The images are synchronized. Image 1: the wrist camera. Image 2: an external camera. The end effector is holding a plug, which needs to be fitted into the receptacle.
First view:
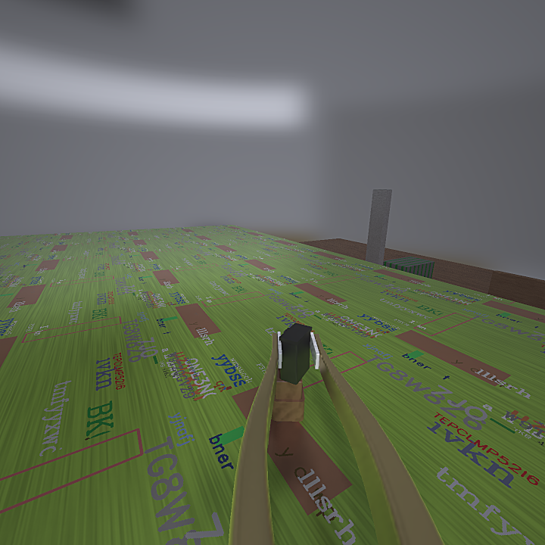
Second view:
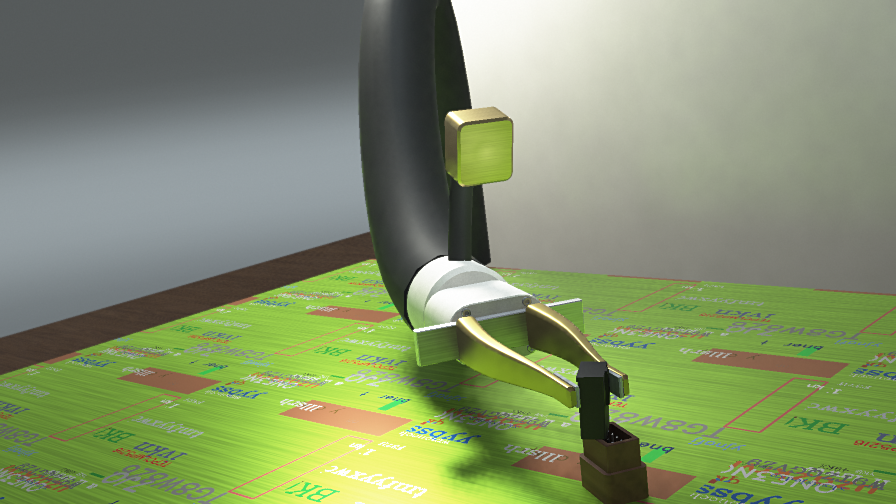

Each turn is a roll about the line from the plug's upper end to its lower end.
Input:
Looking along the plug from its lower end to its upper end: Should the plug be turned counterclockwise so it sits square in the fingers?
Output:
No

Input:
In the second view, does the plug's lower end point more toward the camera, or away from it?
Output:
Away

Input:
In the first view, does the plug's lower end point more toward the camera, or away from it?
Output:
Away
